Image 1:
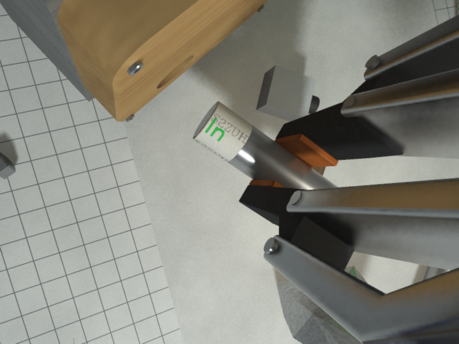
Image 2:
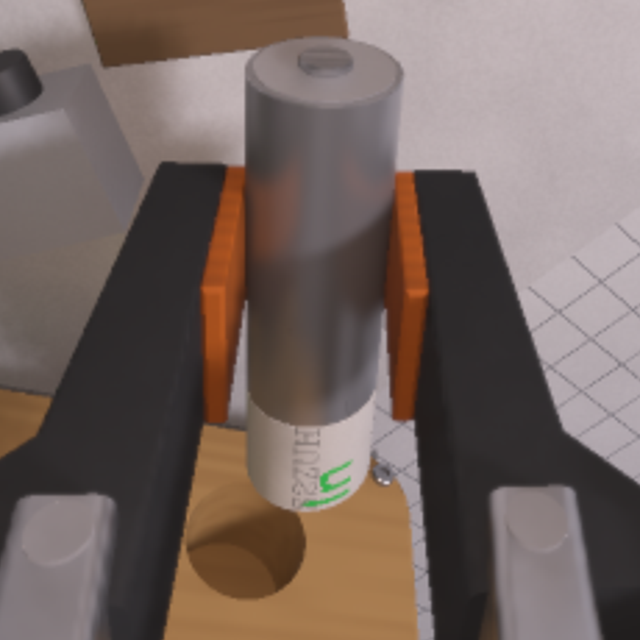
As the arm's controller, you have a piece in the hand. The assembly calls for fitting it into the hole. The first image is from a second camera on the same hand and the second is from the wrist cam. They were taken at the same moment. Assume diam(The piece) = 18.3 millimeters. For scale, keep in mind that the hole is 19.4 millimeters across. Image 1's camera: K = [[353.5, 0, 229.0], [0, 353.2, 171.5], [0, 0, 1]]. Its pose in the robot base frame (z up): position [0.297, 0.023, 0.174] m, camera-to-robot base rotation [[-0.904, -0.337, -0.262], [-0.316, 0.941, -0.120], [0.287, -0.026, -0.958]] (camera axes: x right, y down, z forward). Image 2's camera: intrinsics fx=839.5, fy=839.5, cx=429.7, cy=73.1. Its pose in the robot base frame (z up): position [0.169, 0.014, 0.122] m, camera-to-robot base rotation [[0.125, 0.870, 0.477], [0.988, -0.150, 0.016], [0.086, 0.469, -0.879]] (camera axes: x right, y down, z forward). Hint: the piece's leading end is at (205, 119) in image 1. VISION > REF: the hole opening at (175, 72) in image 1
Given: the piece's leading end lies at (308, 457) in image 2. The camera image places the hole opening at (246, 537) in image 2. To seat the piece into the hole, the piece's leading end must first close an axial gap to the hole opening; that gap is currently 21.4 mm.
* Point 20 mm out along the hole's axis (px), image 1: (209, 111)
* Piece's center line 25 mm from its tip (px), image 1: (254, 154)
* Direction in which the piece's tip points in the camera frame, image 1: [-0.81, -0.54, -0.25]
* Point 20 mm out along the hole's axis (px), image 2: (281, 455)
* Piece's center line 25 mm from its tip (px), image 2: (314, 330)
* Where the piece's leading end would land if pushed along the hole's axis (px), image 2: (269, 544)
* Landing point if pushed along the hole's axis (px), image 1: (168, 77)
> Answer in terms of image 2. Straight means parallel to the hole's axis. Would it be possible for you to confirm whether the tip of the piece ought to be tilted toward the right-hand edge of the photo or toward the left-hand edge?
It ought to be tilted toward the left-hand edge.
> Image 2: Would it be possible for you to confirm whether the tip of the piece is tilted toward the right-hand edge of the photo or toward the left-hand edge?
It is tilted toward the right-hand edge.
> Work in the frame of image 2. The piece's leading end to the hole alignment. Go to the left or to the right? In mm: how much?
4 mm left
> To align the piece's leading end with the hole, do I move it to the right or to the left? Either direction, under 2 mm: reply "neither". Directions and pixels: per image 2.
Left
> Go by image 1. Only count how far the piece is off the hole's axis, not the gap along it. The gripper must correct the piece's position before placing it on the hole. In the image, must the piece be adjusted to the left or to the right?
To the right
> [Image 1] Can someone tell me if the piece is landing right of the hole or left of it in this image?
It's landing left of it.
